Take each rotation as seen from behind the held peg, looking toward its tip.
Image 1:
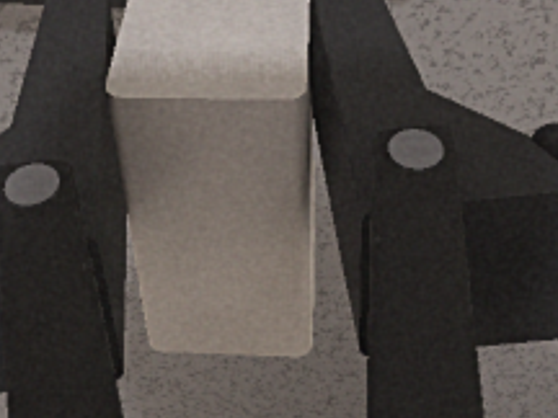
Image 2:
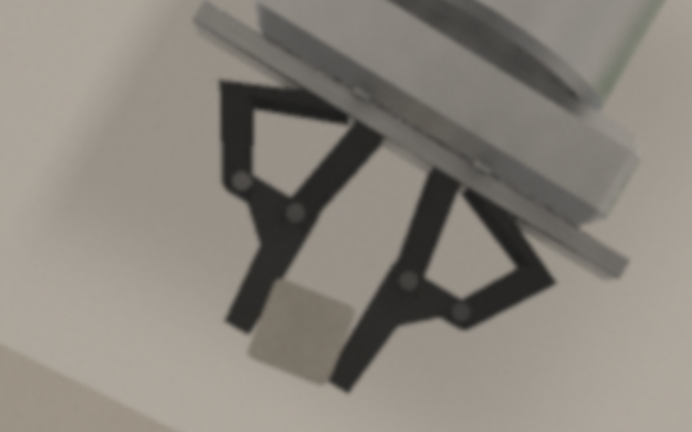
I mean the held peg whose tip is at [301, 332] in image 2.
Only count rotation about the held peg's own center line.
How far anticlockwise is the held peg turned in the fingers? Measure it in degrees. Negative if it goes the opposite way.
-9
